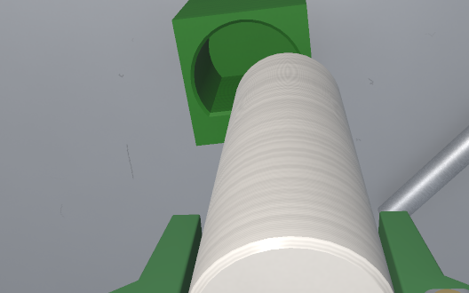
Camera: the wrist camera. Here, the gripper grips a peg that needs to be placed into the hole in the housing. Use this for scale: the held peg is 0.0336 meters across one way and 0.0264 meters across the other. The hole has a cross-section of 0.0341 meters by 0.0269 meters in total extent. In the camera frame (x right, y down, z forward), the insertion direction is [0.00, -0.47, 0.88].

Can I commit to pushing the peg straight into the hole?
No. Roll the peg 5° anticlockwise, as seen from its rear end. Shift the peg 13.0 mm to the left and 6.8 mm toward the viewer. Then slide it straight in.
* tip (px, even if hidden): (287, 105)
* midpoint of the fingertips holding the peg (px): (290, 239)
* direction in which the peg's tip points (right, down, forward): [0.00, -0.47, 0.88]
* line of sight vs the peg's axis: 18°
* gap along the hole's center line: 1.8 mm
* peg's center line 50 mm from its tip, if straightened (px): (289, 169)
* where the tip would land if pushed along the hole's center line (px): (287, 103)
